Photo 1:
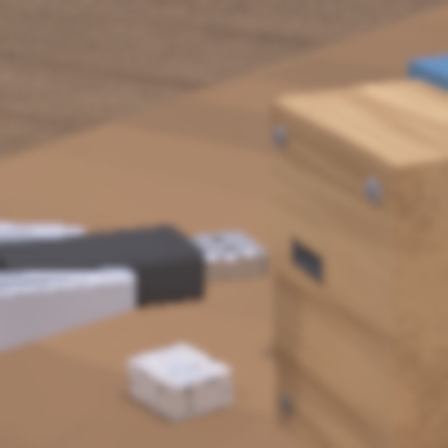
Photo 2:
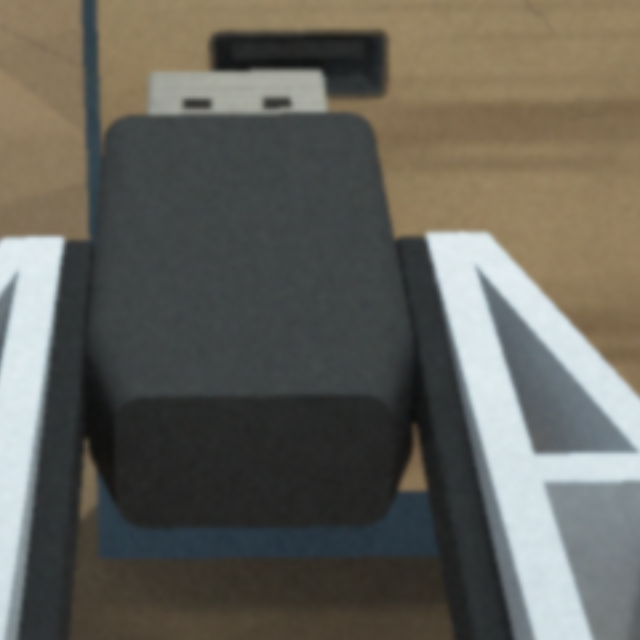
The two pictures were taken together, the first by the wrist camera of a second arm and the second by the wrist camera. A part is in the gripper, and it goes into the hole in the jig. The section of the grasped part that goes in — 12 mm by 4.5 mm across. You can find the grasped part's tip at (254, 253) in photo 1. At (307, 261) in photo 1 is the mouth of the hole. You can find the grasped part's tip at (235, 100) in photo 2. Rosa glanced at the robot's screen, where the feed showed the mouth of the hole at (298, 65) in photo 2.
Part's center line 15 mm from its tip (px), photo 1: (172, 263)
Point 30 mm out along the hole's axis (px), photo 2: (321, 281)
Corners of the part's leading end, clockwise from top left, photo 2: (148, 71), (322, 68), (322, 129), (149, 131)
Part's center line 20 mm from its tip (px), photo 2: (242, 234)
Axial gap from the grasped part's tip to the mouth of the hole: 7.8 mm
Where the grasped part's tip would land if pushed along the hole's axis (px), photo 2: (233, 52)
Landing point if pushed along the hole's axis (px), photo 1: (295, 247)

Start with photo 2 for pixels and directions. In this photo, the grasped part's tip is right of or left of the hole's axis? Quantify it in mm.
4.6 mm left

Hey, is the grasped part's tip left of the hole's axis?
Yes

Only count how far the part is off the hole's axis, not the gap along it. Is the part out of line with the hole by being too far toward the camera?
Yes

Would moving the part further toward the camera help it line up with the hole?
No

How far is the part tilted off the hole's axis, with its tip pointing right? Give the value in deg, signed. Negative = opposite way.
0

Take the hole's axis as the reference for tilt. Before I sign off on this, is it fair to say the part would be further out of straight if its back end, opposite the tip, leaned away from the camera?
No

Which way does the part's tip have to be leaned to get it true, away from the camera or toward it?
Toward

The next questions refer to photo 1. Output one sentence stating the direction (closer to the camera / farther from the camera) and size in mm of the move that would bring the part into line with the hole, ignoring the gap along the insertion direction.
Move it 4.0 mm closer to the camera.

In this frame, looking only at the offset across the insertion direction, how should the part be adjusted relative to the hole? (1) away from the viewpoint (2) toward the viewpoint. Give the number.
2

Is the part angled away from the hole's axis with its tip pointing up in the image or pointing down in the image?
Down

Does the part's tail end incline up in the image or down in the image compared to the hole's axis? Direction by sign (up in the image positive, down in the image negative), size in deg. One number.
2
